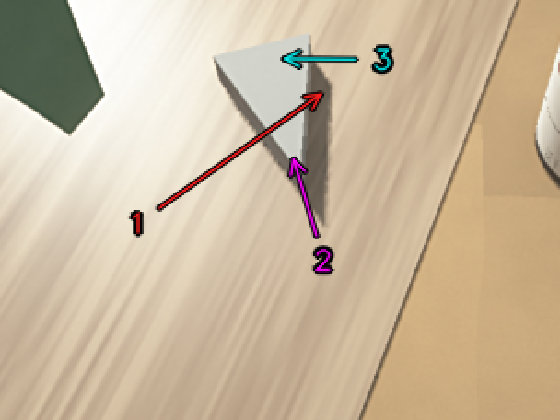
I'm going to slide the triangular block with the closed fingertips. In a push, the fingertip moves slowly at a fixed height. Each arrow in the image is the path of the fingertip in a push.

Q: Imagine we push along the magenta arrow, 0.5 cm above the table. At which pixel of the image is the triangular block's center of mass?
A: (275, 96)

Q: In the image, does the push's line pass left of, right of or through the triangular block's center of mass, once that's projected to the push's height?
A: Through it

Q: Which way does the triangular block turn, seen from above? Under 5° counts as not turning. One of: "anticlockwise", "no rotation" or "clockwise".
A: no rotation
